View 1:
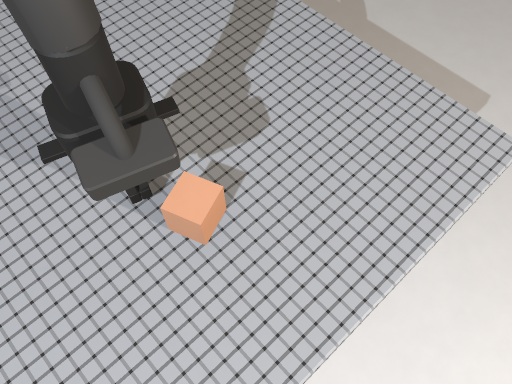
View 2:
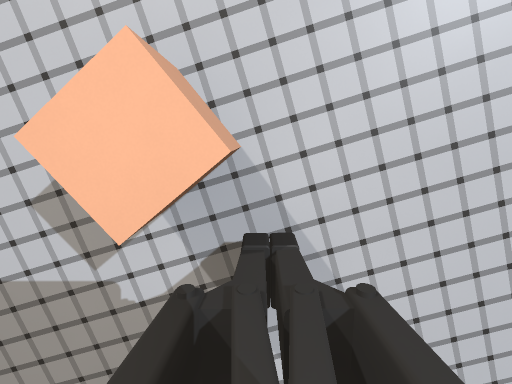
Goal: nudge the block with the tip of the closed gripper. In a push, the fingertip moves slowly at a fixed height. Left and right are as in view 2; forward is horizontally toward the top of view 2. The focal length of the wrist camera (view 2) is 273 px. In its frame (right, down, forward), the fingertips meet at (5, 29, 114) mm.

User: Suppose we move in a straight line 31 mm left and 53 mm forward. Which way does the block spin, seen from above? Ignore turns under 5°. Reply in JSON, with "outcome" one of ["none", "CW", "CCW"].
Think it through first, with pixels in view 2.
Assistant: The push goes from (269, 261) to (190, 132).
In view 2, it goes mostly up.
The center of mass is at (152, 142). Projected to the push's height, it's at (161, 142).
The push's line passes right of the center of mass.
Pushing up, right of the center of mass, turns it counterclockwise.
Answer: {"outcome": "CCW"}
